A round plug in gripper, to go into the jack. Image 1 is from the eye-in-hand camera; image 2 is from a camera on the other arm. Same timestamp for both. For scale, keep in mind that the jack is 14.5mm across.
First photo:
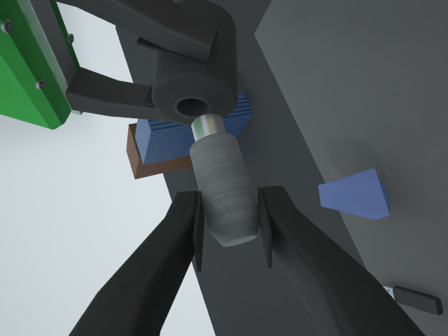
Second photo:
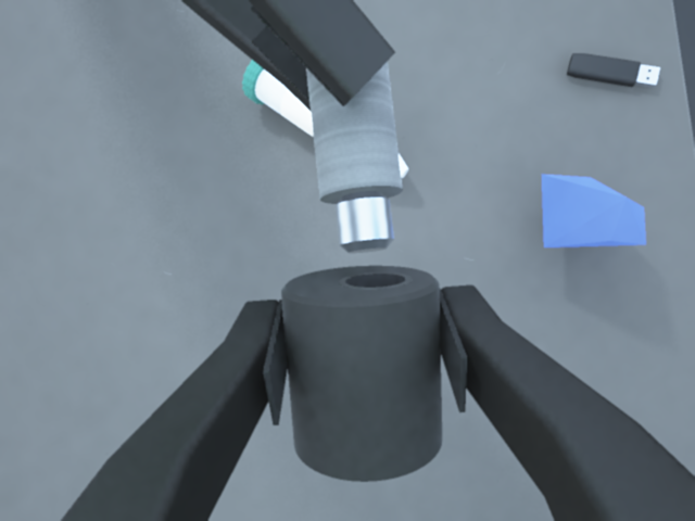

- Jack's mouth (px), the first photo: [192, 107]
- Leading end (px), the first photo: [205, 119]
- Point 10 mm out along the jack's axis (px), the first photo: [192, 127]
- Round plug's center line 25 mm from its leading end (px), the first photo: [219, 169]
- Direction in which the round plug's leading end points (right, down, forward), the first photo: [-0.25, -0.89, 0.39]
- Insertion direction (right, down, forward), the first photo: [0.00, -0.92, 0.39]
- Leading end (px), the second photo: [367, 250]
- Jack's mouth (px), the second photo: [375, 280]
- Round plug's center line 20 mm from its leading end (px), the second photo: [358, 172]
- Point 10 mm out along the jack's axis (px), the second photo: [373, 239]
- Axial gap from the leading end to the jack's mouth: 6 mm
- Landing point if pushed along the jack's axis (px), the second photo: [368, 275]
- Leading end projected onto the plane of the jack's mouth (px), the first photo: [206, 107]
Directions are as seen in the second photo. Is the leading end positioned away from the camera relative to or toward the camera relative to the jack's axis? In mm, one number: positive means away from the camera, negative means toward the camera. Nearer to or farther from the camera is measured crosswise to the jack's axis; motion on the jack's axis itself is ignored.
6
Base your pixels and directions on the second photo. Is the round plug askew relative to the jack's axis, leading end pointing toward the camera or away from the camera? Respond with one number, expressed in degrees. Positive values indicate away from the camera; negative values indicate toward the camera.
-14
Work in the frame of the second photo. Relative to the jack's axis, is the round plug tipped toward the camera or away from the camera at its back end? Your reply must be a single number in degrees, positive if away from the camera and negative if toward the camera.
14
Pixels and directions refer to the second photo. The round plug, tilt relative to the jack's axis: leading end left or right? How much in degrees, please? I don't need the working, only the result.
4° right
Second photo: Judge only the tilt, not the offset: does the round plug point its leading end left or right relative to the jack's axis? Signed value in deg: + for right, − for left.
4
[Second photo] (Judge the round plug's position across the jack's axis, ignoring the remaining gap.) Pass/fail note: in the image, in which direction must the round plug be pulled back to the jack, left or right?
Right
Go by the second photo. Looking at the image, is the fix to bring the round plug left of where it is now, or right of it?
The fix is to bring it right.
